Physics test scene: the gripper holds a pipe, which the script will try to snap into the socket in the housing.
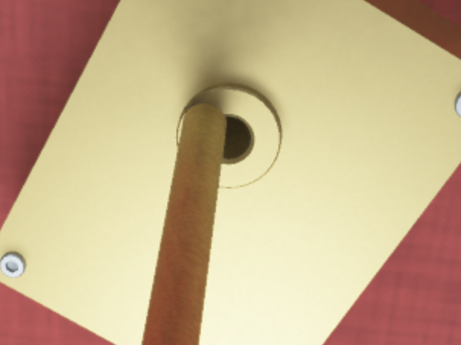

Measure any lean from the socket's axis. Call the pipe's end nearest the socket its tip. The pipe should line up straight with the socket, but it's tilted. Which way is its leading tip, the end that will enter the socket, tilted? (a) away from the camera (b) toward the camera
b

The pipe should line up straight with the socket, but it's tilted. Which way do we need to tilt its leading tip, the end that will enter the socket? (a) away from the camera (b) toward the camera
a

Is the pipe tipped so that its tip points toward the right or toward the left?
Its tip points toward the left.

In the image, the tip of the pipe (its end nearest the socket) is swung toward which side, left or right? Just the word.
left

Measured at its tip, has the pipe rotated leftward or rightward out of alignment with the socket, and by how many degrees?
Leftward, 3°

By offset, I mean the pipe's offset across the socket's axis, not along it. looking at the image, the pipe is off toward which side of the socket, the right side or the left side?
the left side

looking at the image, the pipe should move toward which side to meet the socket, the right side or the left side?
the right side

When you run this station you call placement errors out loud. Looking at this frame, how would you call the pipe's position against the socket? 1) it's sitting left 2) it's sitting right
1

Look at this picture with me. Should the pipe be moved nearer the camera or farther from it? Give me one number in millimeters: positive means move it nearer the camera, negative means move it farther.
-2.2 mm

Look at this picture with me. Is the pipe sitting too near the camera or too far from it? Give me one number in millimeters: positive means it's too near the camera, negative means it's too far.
+2.2 mm

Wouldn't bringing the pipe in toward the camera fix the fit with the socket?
No
